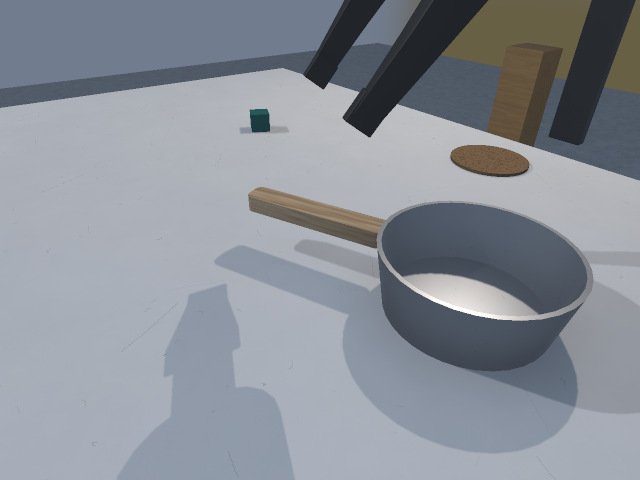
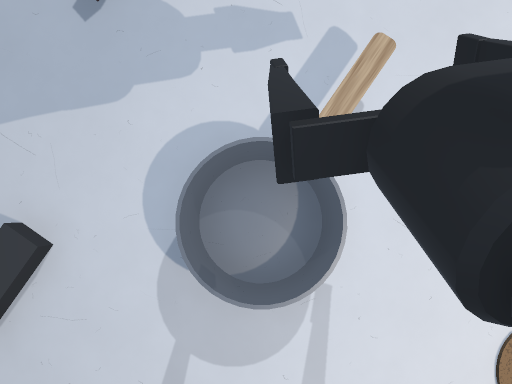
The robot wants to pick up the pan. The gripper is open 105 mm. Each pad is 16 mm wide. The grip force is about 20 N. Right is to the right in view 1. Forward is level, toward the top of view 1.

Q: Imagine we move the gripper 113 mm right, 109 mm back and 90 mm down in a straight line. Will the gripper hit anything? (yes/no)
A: no
